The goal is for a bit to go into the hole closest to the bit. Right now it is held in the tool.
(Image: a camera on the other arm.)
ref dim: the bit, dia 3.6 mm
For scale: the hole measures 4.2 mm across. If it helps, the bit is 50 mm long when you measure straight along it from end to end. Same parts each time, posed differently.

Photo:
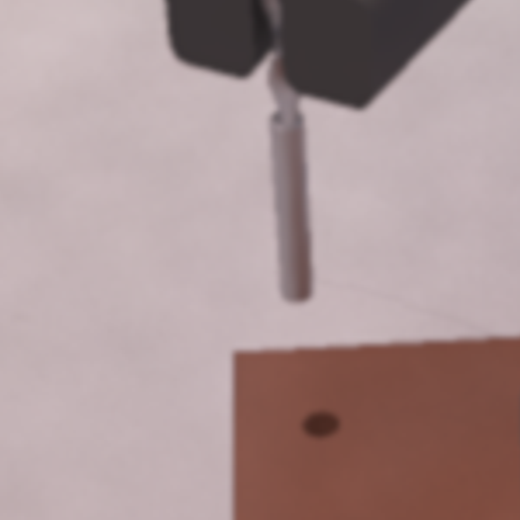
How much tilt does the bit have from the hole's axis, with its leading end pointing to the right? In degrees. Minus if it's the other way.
+0.2
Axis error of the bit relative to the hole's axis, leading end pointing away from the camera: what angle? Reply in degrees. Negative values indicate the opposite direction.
+1.4
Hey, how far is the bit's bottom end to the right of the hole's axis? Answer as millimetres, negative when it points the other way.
-1.9
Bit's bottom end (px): [297, 294]
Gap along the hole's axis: 16.0 mm

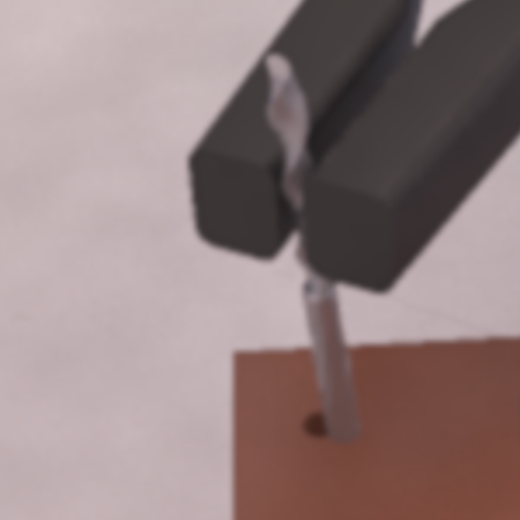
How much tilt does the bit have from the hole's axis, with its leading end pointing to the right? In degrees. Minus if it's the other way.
+5.5
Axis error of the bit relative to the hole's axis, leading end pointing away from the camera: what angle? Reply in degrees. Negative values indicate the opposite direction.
+5.4
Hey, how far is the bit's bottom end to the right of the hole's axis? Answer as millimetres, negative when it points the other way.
+2.5
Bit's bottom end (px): [344, 433]
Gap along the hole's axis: 0.9 mm

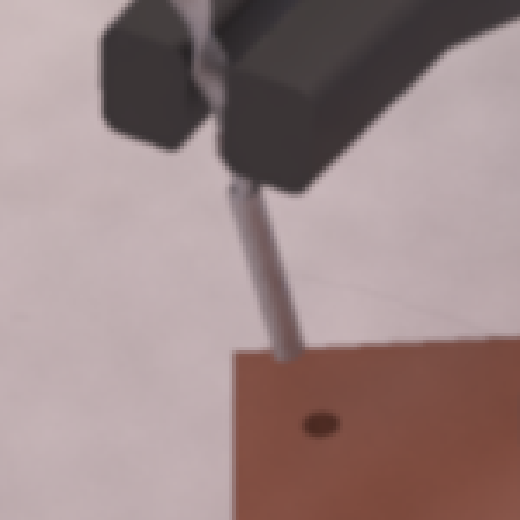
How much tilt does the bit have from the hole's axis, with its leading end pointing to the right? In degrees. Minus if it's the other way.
+9.3
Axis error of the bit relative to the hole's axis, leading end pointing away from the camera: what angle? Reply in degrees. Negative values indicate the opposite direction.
+0.8
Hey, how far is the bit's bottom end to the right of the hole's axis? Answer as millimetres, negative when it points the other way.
-3.0
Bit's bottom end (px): [289, 352]
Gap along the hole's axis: 9.1 mm

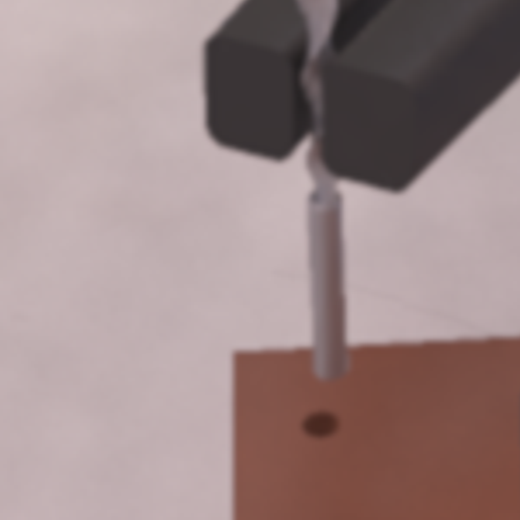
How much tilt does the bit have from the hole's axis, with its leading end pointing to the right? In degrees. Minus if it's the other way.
-0.1
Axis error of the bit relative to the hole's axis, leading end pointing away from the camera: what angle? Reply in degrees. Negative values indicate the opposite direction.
0.0
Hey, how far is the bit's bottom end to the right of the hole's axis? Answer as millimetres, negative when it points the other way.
+1.3
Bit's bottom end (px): [331, 371]
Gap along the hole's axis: 10.2 mm

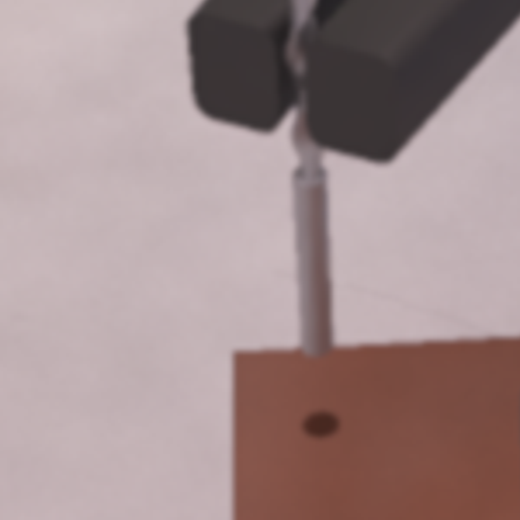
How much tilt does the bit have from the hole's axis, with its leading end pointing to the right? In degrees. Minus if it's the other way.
0.0
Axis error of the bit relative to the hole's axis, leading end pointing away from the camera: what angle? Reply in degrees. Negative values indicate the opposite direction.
0.0
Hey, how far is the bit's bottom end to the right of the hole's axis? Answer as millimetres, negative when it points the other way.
0.0
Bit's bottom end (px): [317, 347]
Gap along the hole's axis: 11.1 mm

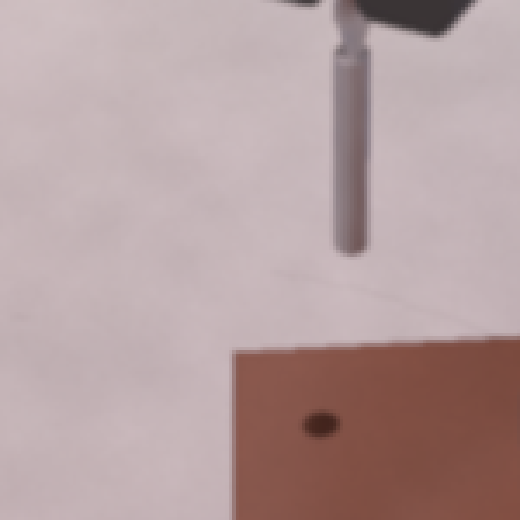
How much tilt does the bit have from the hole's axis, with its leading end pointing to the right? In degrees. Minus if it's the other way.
-1.4
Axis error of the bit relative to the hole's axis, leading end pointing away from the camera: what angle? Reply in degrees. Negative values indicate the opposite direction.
+0.1
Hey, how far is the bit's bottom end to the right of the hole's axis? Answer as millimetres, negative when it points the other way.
+3.8
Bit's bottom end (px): [351, 246]
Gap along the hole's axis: 25.9 mm

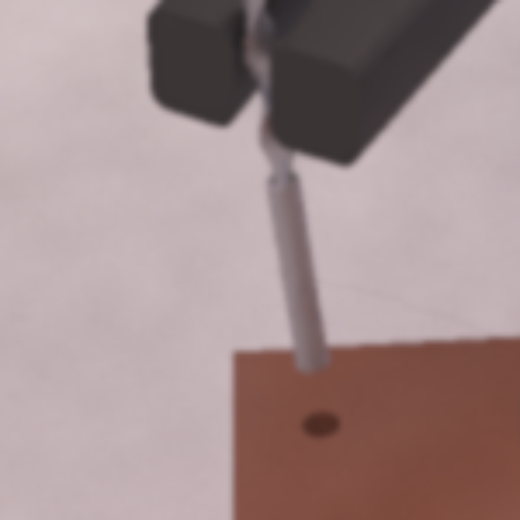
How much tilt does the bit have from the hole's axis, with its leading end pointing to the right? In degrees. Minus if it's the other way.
+5.5
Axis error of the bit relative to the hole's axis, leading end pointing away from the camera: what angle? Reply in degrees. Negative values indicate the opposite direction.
-7.1
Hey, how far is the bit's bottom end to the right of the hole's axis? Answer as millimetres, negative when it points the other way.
-0.6
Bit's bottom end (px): [313, 365]
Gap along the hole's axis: 9.4 mm

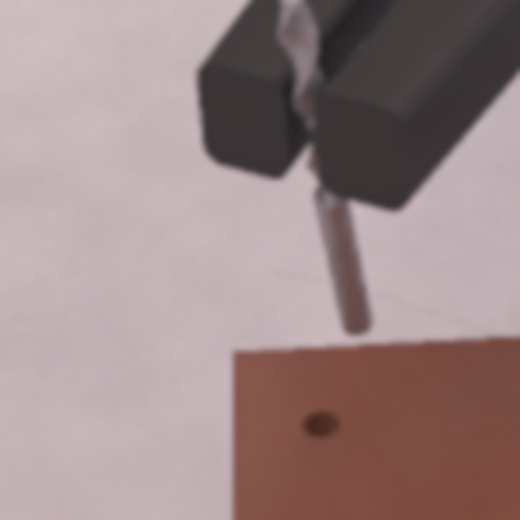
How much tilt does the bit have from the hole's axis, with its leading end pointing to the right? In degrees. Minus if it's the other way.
+6.2
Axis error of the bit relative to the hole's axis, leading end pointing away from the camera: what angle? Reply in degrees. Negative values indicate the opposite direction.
+13.4
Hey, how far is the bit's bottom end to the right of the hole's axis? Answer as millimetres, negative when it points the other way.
+4.4
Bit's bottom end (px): [357, 325]
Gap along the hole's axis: 8.3 mm
